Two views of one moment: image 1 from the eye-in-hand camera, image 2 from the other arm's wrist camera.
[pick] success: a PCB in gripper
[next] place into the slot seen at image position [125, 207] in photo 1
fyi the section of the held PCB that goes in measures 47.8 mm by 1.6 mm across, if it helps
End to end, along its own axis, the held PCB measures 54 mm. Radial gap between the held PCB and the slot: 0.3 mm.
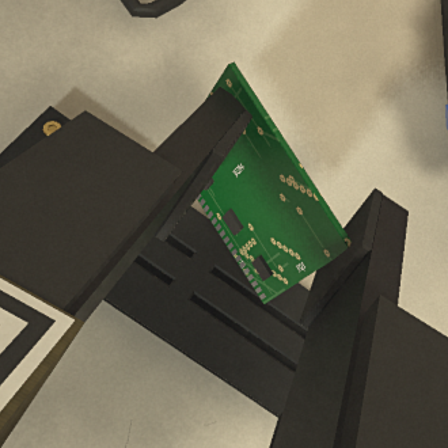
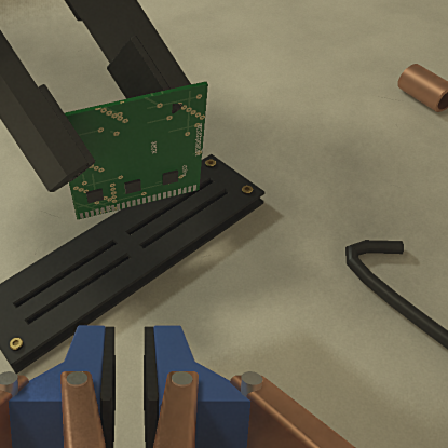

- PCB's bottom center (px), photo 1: (218, 228)
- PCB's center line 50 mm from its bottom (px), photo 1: (284, 160)
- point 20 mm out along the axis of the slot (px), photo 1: (130, 191)
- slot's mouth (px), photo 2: (186, 217)
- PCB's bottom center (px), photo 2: (138, 203)
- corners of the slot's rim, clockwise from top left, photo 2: (140, 244), (225, 189), (228, 192), (143, 247)
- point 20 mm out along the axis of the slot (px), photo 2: (184, 185)
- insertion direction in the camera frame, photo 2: [0.11, 0.71, 0.70]
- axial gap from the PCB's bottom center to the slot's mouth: 29.5 mm
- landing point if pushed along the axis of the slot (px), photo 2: (145, 252)
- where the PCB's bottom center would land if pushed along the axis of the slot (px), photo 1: (202, 247)
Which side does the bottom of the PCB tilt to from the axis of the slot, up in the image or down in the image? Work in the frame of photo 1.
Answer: down
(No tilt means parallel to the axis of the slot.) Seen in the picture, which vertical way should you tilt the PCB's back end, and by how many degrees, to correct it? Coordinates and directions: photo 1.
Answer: Down, 6.4°
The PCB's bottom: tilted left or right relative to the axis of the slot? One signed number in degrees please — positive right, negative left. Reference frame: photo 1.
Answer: -6.1
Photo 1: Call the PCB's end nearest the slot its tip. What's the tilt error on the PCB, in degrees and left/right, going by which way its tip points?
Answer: 6.1° left
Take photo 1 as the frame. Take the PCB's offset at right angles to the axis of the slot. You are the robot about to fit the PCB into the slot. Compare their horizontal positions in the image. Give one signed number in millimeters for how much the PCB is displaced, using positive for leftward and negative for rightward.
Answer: -23.2 mm
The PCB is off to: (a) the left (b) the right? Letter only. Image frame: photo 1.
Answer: b
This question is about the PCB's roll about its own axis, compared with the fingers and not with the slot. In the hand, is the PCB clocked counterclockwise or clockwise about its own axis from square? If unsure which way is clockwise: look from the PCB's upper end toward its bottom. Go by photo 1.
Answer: clockwise
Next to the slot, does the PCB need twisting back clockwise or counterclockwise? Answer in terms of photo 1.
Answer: counterclockwise
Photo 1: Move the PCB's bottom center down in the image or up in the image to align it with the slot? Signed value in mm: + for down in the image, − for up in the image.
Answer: -10.0
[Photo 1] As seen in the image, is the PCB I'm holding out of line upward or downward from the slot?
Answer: downward
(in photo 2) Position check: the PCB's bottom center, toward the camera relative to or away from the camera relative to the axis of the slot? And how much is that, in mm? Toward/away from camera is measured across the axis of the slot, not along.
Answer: toward, 17.0 mm
